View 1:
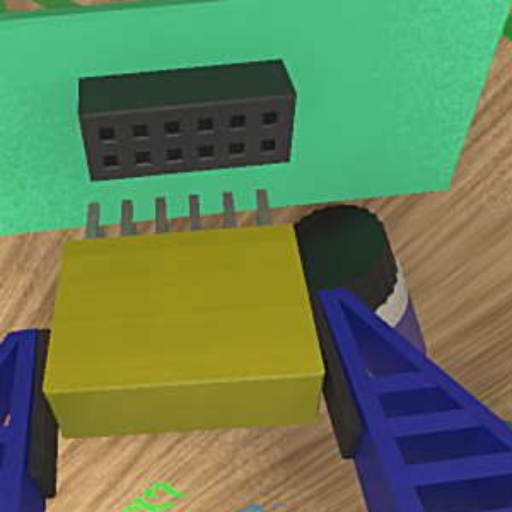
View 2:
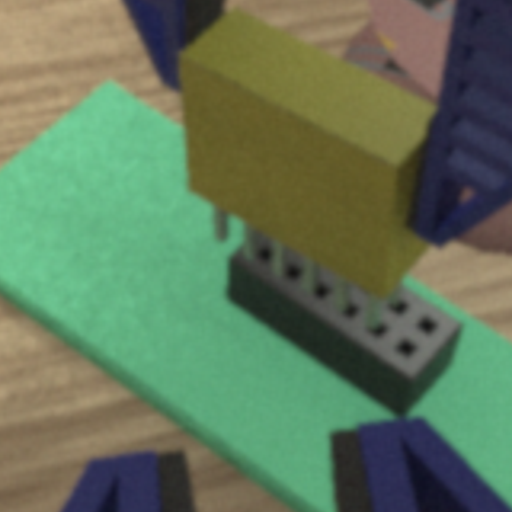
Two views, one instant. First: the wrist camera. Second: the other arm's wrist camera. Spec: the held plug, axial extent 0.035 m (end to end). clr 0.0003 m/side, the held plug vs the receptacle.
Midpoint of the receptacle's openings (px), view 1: (189, 141)
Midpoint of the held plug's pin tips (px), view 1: (178, 212)
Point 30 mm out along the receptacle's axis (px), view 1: (216, 281)
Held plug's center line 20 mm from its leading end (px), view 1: (182, 312)
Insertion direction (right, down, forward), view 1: [-0.10, -0.72, 0.68]
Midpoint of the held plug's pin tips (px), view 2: (306, 268)
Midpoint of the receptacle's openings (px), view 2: (345, 288)
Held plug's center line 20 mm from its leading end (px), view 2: (309, 168)
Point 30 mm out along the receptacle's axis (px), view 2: (369, 150)
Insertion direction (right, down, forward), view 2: [-0.05, 0.55, 0.84]
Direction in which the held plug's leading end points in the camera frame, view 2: [0.01, 0.58, 0.81]
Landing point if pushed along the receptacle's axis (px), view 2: (301, 305)
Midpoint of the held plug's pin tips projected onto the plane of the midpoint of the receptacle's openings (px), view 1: (173, 176)

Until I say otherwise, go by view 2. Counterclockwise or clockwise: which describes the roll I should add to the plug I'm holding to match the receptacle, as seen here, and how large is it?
Clockwise, 2°.

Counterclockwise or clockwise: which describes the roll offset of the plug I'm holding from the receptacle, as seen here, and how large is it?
Counterclockwise, 2°.

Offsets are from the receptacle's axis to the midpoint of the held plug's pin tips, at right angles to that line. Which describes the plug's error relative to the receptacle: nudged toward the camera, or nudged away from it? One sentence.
It's nudged toward the camera.

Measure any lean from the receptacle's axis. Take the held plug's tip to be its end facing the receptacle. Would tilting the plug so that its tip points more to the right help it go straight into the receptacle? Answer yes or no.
no

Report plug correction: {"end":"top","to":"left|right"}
{"end":"top","to":"right"}

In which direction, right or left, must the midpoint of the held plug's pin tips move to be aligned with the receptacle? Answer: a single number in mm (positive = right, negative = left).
5.8

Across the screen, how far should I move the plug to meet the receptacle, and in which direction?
5.8 mm to the right

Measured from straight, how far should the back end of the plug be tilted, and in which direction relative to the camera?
2°, toward the camera

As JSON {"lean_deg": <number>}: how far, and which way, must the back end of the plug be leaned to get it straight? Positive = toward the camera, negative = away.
{"lean_deg": 2}

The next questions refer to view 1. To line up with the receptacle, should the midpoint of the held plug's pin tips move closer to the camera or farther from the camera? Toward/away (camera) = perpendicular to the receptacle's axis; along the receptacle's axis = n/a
Closer

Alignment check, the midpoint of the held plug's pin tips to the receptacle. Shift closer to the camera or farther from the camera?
Closer
